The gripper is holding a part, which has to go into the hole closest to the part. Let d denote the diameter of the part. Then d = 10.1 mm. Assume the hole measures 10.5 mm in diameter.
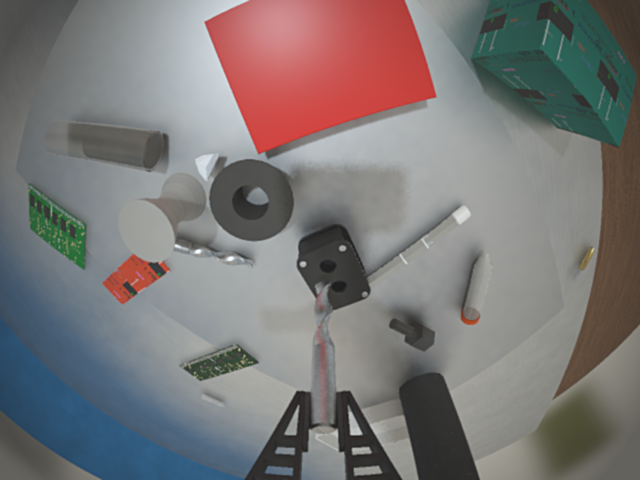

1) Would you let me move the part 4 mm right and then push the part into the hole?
No. Tilt the part's back end 2° right and 2° farther from the camera, pivoting on its leading end. Then make that move, and slide it straight in.

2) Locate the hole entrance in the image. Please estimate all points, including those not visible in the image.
(328, 266)

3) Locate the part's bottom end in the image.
(323, 284)

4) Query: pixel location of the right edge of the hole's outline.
(336, 266)

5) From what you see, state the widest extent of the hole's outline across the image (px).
16 px

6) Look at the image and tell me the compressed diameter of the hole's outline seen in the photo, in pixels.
13 px

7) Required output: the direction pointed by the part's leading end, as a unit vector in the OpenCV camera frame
[0.00, -0.45, 0.90]

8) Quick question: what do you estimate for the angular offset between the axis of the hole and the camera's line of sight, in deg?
35°

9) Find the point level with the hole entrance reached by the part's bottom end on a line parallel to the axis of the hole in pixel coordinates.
(322, 266)
